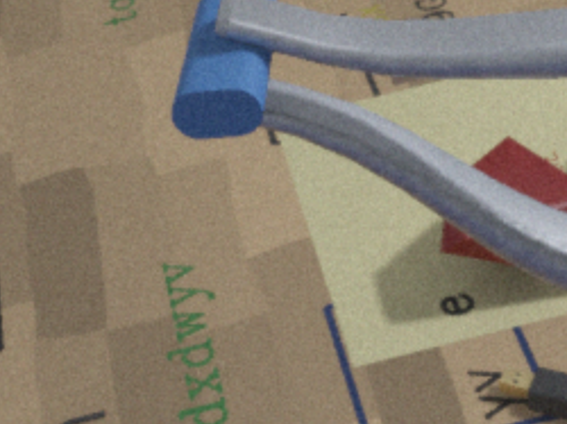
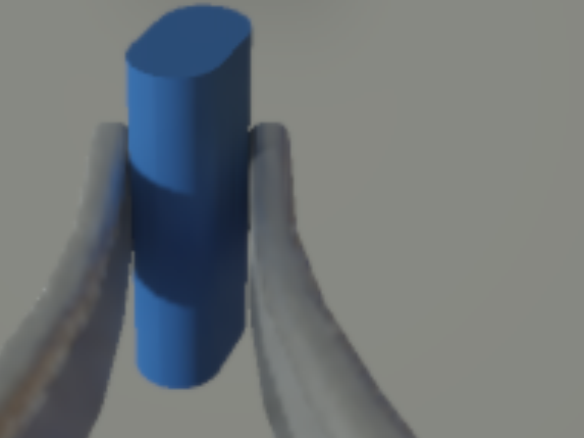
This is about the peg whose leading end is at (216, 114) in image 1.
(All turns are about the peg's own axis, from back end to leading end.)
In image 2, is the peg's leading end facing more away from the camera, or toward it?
Away

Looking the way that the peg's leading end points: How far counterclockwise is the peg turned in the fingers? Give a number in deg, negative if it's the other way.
-23

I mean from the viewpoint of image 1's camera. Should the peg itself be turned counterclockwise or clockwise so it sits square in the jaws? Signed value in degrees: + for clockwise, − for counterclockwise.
23
